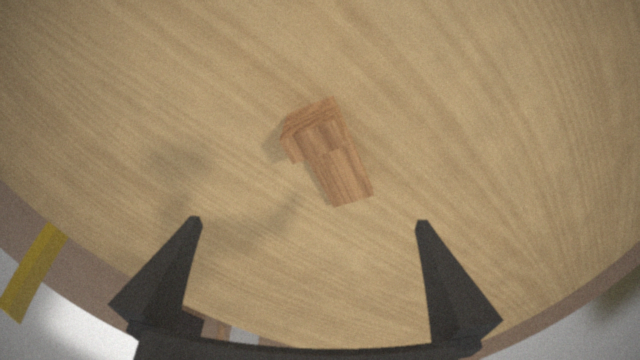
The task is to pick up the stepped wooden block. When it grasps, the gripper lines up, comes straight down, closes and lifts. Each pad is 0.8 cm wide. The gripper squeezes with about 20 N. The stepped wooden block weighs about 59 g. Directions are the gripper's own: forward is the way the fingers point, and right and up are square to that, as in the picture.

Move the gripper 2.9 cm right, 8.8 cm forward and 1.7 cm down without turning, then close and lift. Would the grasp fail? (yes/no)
yes

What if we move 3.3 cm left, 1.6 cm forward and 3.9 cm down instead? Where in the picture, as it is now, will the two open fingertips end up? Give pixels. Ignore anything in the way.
[182, 240] and [344, 248]

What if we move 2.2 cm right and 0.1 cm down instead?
[241, 223] and [455, 223]

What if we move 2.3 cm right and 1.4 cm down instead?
[247, 240] and [448, 240]

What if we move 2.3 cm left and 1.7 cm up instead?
[153, 195] and [375, 199]

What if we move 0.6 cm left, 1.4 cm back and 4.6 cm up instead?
[146, 163] and [437, 164]

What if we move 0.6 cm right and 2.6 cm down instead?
[223, 252] and [414, 255]

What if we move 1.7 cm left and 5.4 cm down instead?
[203, 275] and [368, 282]
